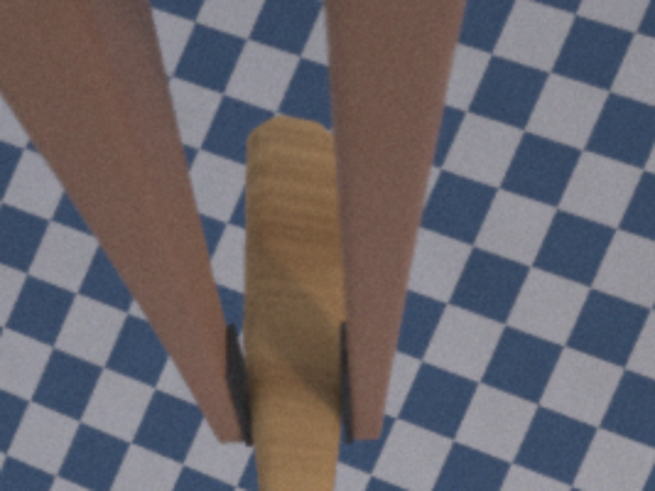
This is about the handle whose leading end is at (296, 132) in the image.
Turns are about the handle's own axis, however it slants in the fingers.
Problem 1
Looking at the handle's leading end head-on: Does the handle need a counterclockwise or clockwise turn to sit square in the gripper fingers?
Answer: Clockwise
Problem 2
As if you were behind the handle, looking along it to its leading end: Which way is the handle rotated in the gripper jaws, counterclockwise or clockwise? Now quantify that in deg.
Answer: 13.8 deg clockwise
